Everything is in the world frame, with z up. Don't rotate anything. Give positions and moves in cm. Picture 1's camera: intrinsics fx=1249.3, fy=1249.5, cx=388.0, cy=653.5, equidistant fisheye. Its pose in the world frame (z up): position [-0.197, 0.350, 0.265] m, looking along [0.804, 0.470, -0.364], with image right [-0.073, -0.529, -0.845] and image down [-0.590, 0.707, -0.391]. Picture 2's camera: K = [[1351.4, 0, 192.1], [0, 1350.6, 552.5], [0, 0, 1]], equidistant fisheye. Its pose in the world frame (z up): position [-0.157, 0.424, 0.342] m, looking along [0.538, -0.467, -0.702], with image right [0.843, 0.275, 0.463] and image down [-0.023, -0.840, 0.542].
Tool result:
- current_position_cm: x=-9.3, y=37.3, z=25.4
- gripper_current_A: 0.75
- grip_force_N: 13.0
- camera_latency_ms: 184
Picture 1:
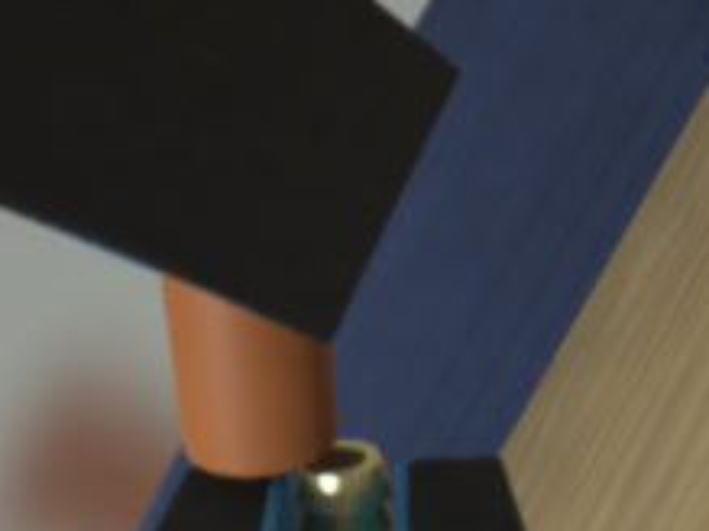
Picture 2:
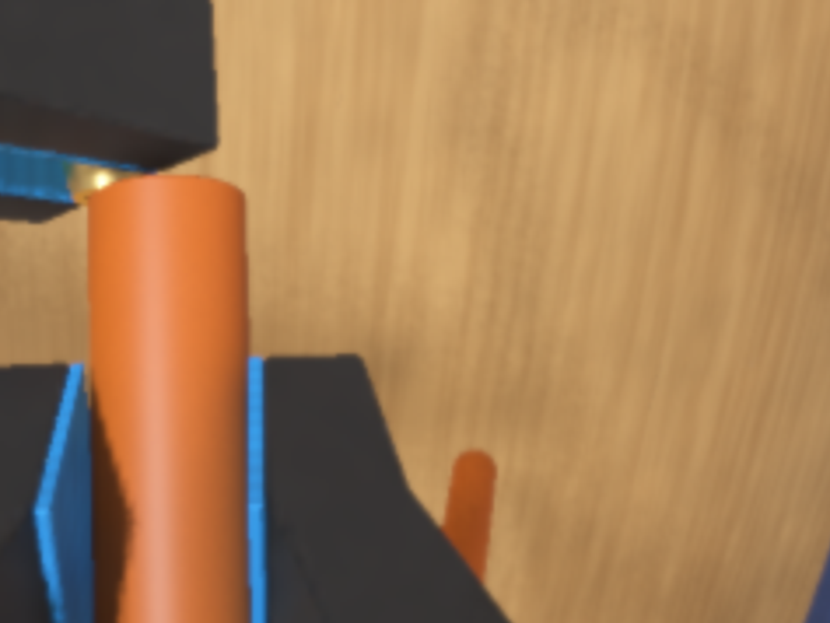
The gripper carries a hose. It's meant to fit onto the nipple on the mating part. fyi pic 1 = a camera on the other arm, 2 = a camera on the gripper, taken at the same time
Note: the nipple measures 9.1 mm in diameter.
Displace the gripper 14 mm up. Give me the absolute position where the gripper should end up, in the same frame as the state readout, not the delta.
x=-9.3, y=37.3, z=26.8
